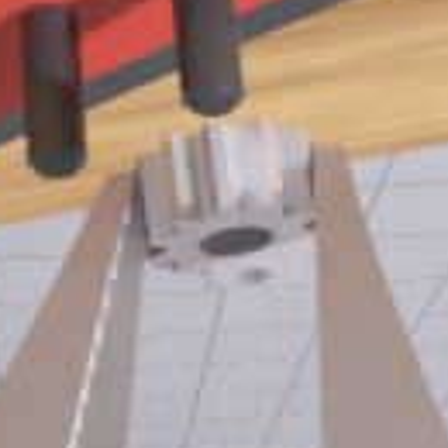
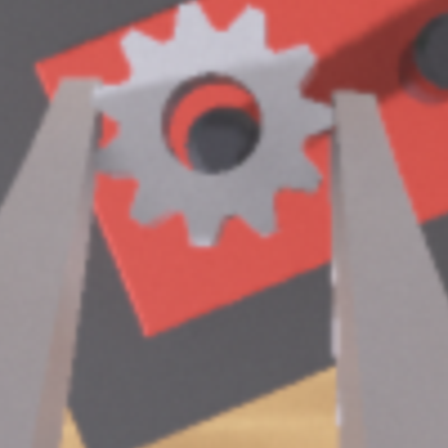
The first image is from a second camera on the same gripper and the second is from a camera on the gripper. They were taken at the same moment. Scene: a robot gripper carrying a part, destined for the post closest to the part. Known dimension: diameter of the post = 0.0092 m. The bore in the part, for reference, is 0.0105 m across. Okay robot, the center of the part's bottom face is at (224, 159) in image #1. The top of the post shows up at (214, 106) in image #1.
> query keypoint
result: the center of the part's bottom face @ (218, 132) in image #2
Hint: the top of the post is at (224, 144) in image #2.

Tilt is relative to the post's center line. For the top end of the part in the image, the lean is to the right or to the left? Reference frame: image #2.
left

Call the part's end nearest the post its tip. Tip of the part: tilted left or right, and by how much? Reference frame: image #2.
Right by 2°

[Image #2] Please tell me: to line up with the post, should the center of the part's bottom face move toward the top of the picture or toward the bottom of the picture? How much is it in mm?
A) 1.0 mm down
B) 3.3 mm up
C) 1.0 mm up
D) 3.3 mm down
A

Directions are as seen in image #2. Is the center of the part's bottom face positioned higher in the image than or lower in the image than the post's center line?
higher
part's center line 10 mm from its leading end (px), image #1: (234, 223)
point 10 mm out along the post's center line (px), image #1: (220, 169)
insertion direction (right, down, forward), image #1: [-0.13, -0.90, 0.41]
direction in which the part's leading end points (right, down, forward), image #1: [-0.17, -0.90, 0.39]
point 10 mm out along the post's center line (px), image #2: (222, 140)
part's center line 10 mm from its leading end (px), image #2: (213, 125)
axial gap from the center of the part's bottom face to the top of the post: 8.0 mm
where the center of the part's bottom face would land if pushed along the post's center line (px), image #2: (220, 135)
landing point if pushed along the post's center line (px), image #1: (219, 109)
